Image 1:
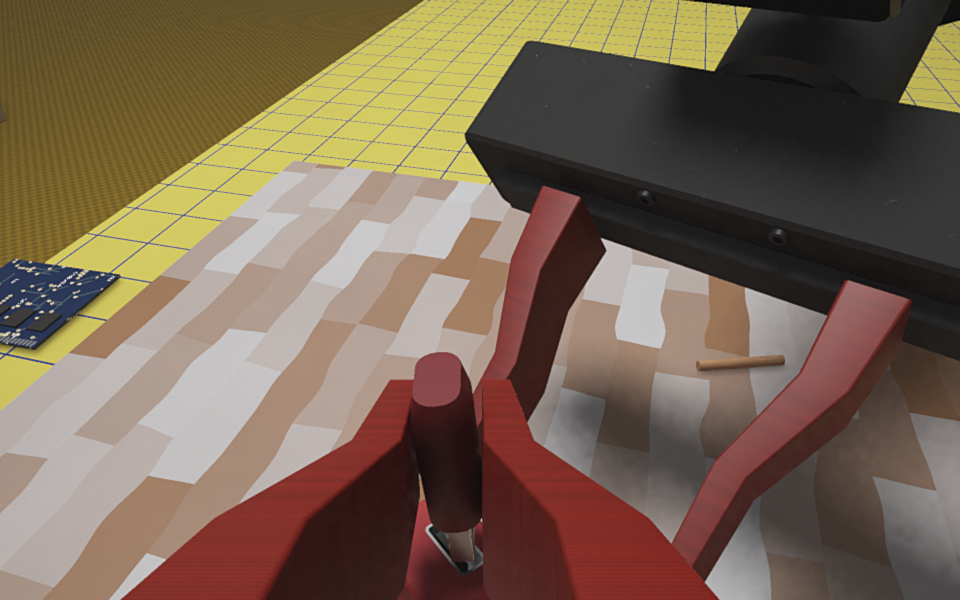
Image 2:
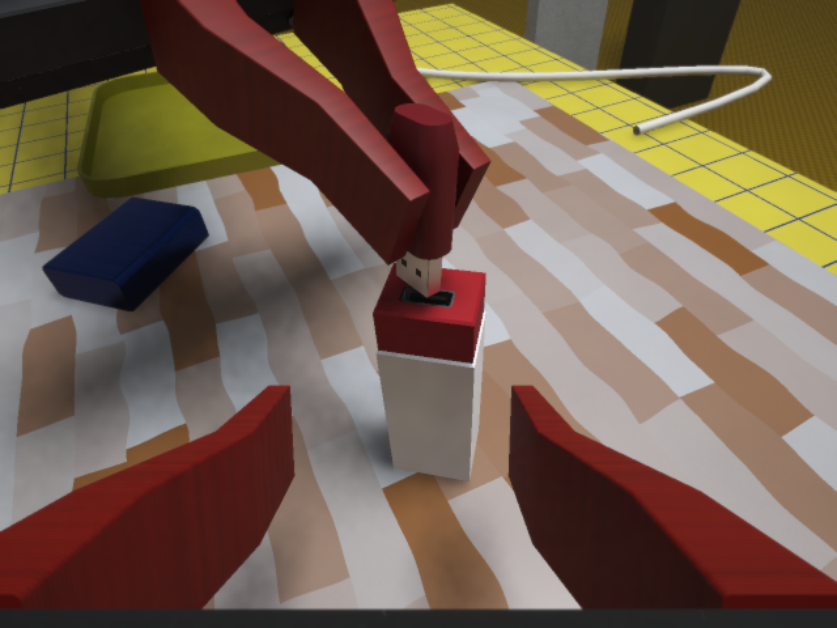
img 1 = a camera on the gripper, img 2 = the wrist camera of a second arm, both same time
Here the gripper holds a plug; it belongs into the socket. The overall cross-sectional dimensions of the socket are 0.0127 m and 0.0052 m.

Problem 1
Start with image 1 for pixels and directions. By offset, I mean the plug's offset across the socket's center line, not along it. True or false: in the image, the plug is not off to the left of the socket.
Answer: True
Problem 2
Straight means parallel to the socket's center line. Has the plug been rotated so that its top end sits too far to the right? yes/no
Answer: no
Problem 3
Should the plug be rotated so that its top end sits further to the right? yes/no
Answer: yes
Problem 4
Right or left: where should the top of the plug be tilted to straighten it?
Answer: right
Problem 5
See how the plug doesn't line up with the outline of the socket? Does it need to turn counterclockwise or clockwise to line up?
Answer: counterclockwise
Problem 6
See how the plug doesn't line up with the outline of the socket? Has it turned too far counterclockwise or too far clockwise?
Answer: clockwise
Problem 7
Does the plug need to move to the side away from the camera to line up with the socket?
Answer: Yes
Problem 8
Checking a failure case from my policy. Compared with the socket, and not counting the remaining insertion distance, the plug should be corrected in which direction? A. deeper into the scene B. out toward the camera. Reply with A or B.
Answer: A
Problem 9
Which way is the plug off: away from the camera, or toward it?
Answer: toward
